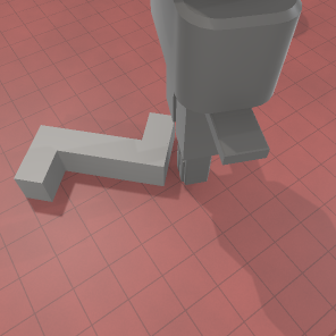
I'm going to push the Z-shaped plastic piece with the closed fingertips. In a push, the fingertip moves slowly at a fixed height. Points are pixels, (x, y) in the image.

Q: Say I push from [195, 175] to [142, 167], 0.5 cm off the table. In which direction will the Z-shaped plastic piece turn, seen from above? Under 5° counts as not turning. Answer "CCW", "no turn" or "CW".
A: no turn
